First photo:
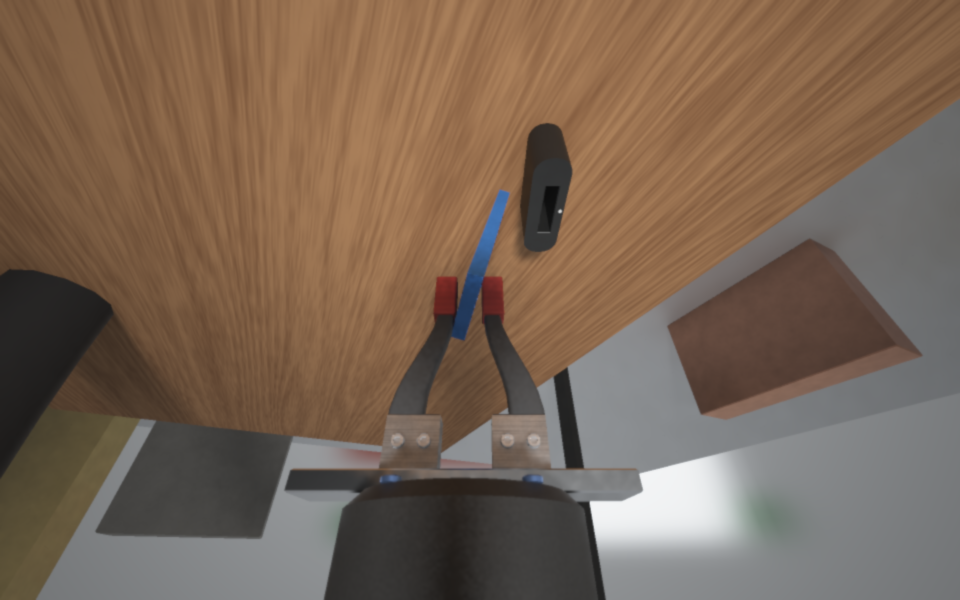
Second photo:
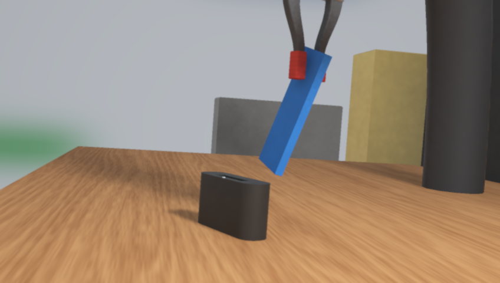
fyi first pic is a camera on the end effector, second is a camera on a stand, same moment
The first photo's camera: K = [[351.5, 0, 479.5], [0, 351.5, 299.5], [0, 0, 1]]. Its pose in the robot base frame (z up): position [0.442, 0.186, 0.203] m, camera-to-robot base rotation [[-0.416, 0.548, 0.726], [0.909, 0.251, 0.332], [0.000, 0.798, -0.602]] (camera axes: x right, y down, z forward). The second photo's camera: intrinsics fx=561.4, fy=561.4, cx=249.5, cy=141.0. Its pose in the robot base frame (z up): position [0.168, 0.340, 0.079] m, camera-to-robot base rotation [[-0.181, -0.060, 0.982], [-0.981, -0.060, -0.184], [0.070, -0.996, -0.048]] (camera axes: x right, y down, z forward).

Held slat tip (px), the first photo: (497, 217)
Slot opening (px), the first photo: (548, 211)
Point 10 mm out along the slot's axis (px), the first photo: (550, 222)
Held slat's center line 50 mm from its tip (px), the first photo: (482, 259)
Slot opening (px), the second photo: (232, 177)
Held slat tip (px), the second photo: (269, 167)
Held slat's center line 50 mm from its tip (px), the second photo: (296, 102)
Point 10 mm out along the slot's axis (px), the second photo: (233, 163)
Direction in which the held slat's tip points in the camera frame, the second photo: [-0.37, 0.91, 0.18]
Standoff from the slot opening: 7.3 mm
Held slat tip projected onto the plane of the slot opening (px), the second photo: (269, 177)
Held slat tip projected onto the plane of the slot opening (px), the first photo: (496, 209)
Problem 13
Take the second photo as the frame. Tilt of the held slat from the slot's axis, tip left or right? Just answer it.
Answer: Left
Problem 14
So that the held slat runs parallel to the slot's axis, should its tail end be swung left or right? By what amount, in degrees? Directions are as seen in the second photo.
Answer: Left, 18°
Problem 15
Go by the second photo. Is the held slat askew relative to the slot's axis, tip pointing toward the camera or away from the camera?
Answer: Away
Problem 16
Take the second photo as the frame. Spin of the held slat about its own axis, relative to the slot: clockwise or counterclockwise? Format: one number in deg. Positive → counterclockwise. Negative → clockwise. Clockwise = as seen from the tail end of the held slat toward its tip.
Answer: -12
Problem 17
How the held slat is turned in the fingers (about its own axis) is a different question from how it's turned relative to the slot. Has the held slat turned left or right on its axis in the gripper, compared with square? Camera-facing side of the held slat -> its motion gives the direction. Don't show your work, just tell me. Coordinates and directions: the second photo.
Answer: Left
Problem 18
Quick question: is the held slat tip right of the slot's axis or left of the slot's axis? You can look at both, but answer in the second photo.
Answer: Right
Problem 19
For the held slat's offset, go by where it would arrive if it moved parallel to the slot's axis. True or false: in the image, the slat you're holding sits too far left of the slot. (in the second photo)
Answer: False
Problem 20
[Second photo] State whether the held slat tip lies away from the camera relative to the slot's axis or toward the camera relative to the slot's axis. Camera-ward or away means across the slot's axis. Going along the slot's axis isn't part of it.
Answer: Away
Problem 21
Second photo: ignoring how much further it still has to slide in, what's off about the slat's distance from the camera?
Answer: it's too far
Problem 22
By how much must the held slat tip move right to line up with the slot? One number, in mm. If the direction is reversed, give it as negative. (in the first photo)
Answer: 29.6
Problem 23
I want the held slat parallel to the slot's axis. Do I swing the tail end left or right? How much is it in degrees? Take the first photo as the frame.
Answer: Right, 7°
